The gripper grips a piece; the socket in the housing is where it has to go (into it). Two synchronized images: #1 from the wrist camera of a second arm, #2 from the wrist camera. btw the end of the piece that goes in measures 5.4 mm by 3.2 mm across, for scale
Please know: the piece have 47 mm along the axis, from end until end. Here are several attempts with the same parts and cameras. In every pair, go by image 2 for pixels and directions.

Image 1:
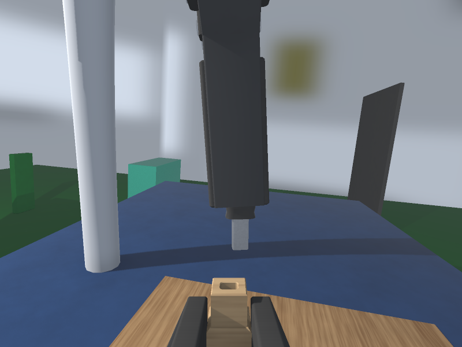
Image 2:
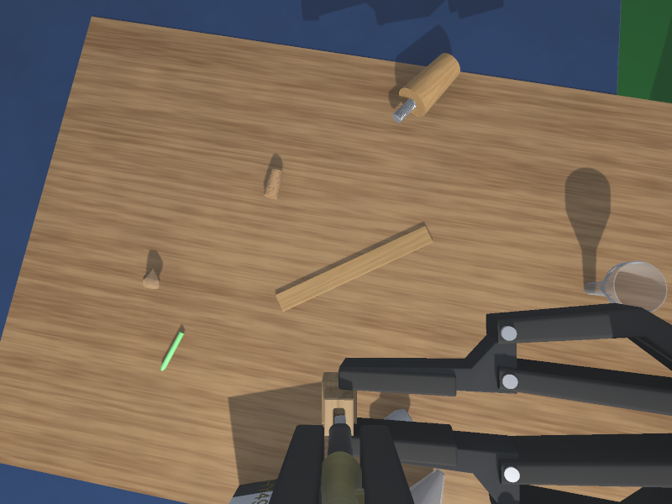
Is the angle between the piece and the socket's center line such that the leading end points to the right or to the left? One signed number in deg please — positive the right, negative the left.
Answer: 0
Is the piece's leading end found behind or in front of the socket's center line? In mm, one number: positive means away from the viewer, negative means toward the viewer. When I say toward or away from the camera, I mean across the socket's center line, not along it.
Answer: -3.7
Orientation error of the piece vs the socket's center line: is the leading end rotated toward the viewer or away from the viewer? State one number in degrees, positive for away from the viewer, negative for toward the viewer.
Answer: 0
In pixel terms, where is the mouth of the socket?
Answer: (338, 417)
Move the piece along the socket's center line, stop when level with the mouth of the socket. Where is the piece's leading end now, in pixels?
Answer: (341, 406)

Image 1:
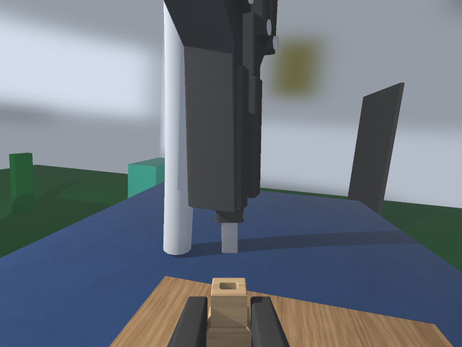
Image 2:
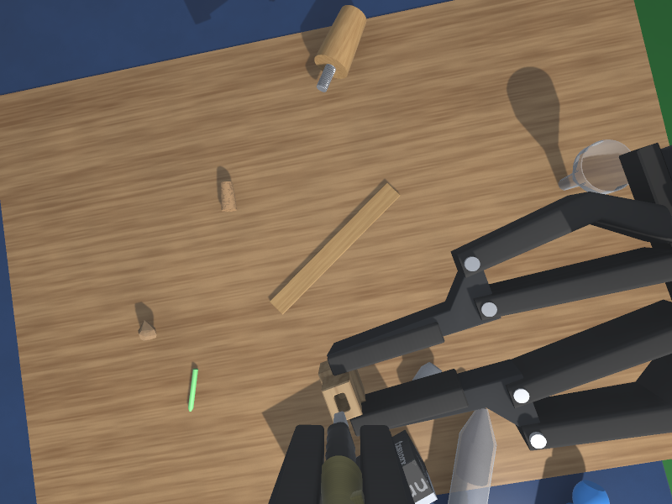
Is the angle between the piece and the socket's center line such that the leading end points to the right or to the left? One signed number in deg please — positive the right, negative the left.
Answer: 0
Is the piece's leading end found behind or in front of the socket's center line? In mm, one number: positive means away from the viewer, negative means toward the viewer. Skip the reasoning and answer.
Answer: -0.3
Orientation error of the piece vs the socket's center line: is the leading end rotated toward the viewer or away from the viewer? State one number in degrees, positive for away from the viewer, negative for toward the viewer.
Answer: 0
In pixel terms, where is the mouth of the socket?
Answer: (341, 402)
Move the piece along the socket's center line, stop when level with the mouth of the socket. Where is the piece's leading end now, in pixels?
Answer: (341, 402)

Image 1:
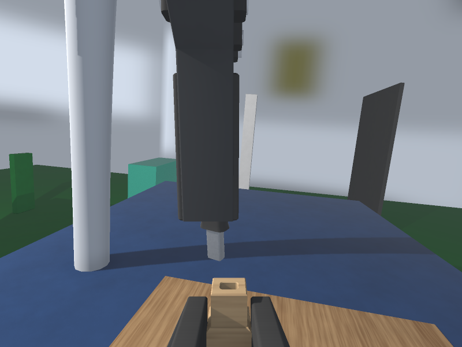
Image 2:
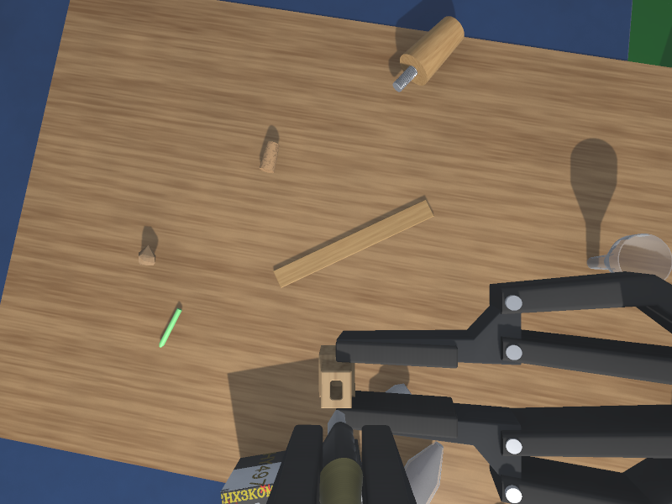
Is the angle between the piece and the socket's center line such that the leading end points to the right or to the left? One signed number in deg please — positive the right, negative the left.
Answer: -3
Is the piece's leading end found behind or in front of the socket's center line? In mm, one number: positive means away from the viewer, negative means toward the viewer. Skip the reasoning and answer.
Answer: 4.4
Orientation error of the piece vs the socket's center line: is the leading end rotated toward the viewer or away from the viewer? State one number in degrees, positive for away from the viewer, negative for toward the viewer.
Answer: -2
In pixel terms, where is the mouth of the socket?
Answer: (336, 390)
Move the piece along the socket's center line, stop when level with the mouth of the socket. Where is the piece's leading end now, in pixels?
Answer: (336, 403)

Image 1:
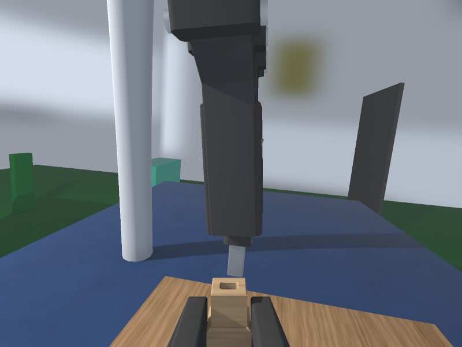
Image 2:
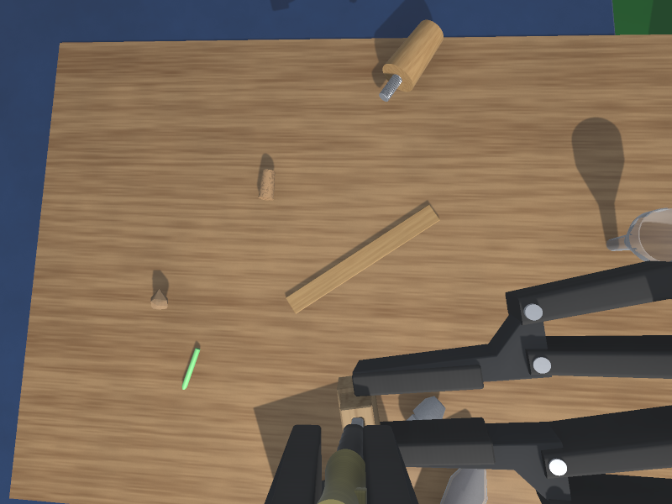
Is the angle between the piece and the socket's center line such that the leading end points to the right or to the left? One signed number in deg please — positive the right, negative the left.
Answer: 5
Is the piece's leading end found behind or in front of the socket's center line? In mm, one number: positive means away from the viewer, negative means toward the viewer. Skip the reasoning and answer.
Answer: -2.1
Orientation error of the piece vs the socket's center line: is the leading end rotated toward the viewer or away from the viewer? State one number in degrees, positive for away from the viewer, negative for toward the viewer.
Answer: 4
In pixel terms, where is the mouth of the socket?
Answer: (358, 427)
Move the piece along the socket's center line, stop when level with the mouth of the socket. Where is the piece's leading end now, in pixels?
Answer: (357, 420)
